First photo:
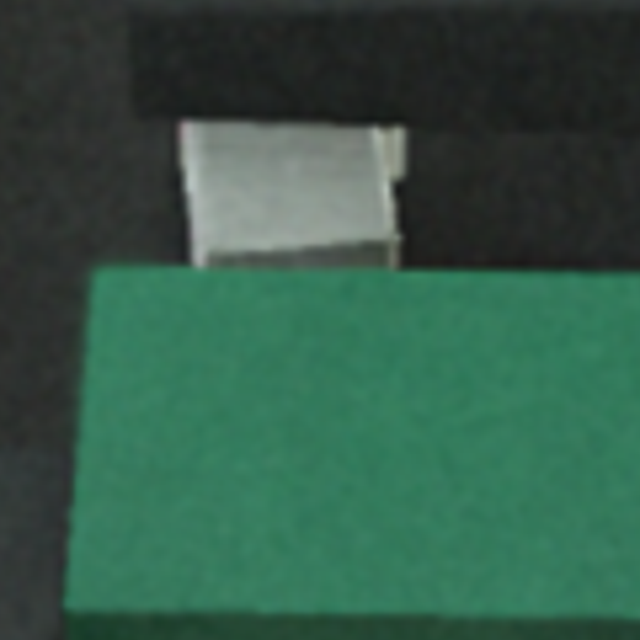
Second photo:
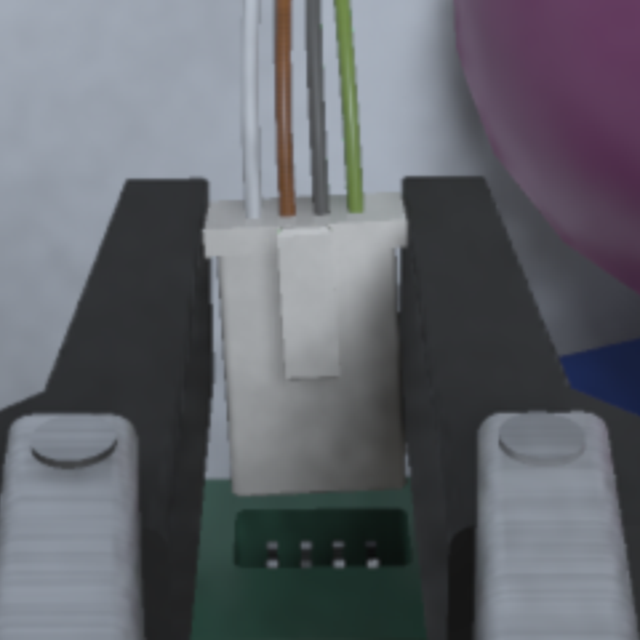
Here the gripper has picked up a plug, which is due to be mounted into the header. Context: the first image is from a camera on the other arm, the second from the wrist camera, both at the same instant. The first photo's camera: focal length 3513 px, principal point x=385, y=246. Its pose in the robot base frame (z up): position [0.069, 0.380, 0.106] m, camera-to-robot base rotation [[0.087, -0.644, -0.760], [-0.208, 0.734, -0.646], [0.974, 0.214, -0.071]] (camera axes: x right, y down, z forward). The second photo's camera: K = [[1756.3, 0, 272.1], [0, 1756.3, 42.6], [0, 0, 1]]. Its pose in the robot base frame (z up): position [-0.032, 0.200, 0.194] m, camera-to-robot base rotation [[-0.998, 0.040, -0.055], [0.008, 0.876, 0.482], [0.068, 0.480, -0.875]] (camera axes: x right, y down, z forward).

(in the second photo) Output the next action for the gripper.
Swing the plug's tail end 2.2 degrees right and 7.7 degrees to the near side, pivoting on its tip. Move the plug 2 mm to the near side. Then slide it straight in.
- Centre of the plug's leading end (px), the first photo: x=303, y=341
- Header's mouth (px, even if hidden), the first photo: x=343, y=431
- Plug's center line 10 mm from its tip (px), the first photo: x=278, y=151
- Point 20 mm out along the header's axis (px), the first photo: x=352, y=62
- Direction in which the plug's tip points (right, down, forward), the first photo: [0.12, 0.78, -0.61]
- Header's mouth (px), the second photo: x=322, y=537
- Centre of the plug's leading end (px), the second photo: x=319, y=473
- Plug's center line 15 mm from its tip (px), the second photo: x=308, y=283
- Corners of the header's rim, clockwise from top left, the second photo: x=236, y=509, x=407, y=507, x=413, y=566, x=232, y=568
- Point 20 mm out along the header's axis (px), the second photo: x=318, y=295
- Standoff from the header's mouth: 4 mm
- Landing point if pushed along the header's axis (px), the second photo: x=320, y=524
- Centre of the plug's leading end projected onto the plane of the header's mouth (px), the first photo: x=300, y=428
